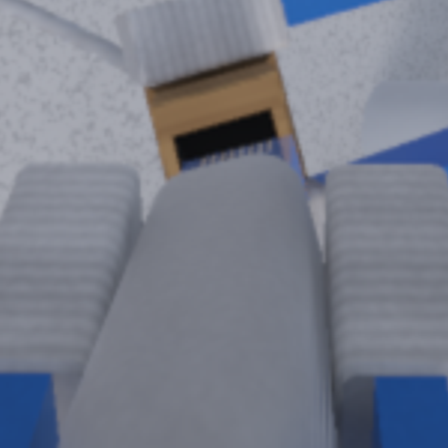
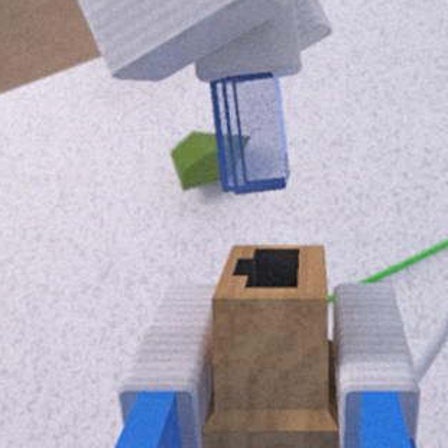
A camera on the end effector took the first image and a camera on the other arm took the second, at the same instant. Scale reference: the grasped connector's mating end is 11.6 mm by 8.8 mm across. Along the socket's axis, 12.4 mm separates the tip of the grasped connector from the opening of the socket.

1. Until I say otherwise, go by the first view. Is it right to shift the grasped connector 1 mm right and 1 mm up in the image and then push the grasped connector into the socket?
Not yet. That move goes the wrong way. Swing the grasped connector's tail end 5.6° right and 8.6° up in the image, pivoting on its tip. Move the grasped connector 1 mm left and 1 mm up in the image. Then slide it straight in.

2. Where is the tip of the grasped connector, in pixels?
[246, 179]

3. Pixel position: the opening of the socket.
[229, 151]

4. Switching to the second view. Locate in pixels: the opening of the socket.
[274, 266]

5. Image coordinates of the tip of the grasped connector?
[265, 184]

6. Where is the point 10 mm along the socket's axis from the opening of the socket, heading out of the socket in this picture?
[273, 199]

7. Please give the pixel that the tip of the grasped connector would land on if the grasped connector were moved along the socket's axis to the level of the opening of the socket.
[266, 270]

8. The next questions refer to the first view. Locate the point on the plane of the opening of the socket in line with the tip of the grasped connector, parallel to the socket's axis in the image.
[240, 158]
